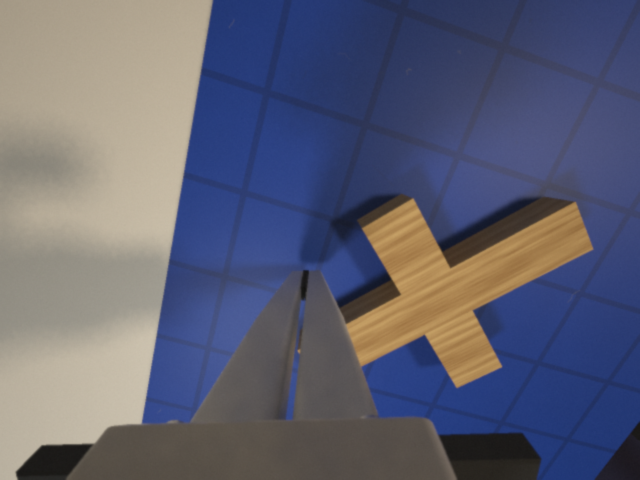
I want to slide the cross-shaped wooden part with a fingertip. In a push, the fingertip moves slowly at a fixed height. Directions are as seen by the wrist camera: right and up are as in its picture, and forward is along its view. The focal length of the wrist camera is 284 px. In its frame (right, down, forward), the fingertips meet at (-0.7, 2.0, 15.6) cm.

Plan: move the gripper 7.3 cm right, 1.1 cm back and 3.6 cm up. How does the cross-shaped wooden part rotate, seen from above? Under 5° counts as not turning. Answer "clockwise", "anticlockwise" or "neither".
clockwise

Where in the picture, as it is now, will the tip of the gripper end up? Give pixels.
(447, 207)

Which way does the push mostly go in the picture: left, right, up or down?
right

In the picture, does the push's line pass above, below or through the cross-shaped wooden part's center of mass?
Above it
